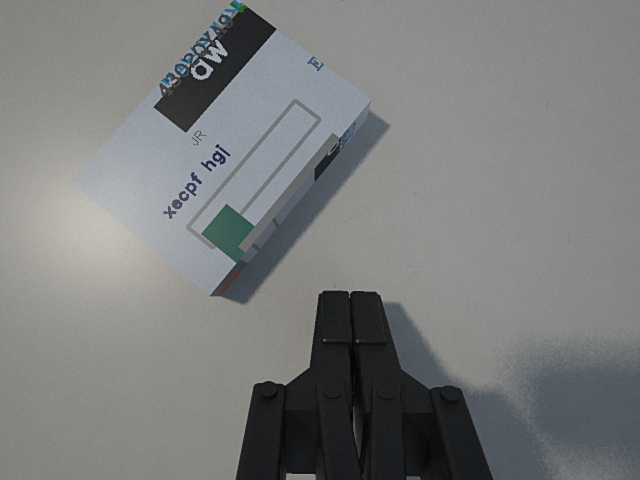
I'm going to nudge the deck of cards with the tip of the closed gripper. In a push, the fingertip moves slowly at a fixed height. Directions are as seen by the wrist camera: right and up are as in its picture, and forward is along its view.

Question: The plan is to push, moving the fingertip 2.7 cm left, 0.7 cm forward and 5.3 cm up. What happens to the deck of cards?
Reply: It slides, and turns counterclockwise by about 10° (seen from above).

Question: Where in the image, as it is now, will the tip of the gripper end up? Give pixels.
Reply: [270, 165]

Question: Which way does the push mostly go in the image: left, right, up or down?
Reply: up

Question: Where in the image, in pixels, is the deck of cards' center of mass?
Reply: [228, 148]

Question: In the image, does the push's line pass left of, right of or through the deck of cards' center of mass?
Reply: Right of it
